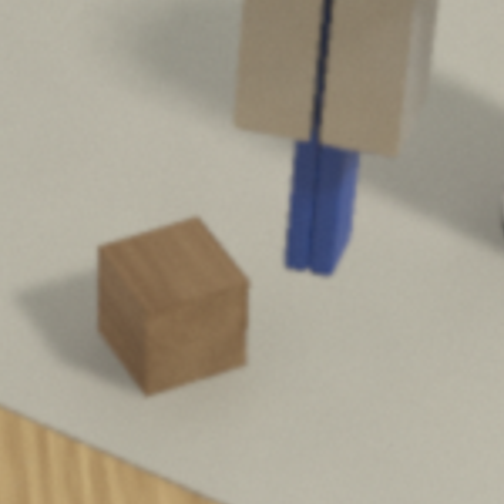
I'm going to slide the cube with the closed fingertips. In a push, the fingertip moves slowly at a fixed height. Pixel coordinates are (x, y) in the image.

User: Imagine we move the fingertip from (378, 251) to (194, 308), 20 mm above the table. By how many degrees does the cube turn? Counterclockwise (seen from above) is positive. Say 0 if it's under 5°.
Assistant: -44
